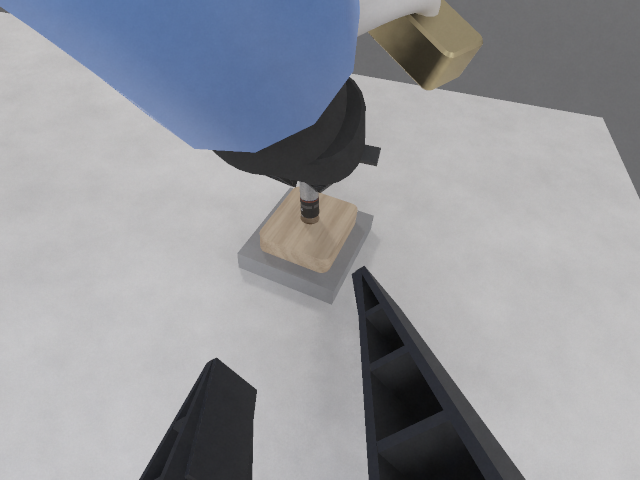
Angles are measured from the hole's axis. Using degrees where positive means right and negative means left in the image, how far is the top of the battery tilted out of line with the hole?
-5°
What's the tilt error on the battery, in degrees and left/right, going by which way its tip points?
5° right
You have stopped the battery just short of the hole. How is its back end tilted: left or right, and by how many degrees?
Left, 5°
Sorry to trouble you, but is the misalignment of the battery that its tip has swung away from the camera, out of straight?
No
